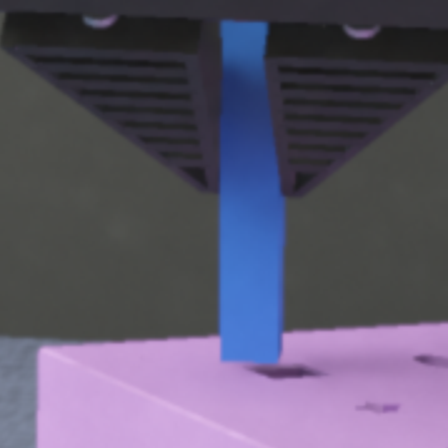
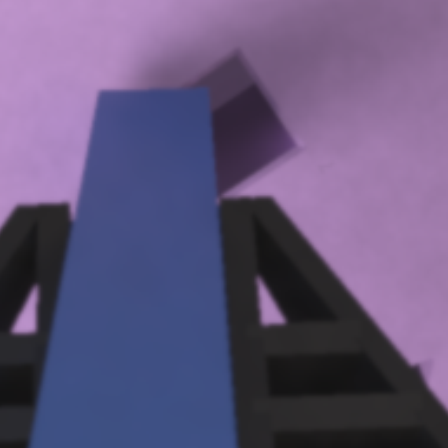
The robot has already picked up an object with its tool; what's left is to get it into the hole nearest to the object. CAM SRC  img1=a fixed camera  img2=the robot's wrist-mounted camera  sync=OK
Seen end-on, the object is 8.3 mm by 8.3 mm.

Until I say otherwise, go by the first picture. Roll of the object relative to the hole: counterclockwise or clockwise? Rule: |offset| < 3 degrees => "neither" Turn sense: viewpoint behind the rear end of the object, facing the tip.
clockwise

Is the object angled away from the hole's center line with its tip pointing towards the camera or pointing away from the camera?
away

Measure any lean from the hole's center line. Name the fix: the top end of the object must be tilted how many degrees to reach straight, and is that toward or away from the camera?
2 degrees away from the camera

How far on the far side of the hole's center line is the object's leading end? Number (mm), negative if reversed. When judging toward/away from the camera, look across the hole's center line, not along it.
0

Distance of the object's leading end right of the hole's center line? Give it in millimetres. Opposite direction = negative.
-5

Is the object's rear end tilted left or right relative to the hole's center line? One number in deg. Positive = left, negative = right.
2
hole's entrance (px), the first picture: (286, 371)
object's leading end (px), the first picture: (251, 356)
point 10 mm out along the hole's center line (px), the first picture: (289, 303)
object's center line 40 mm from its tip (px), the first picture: (252, 82)
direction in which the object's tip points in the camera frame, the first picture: [0.01, 0.98, 0.18]
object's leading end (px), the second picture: (155, 142)
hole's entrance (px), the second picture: (221, 133)
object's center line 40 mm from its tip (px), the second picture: (144, 374)
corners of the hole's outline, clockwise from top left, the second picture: (142, 119), (236, 55), (298, 147), (205, 208)
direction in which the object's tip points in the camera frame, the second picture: [0.00, -0.43, 0.90]
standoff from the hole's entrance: 2 mm
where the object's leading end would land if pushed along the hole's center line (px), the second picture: (154, 135)
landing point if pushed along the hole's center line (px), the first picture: (251, 369)

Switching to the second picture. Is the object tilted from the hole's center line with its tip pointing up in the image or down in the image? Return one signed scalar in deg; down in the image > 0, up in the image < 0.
-2
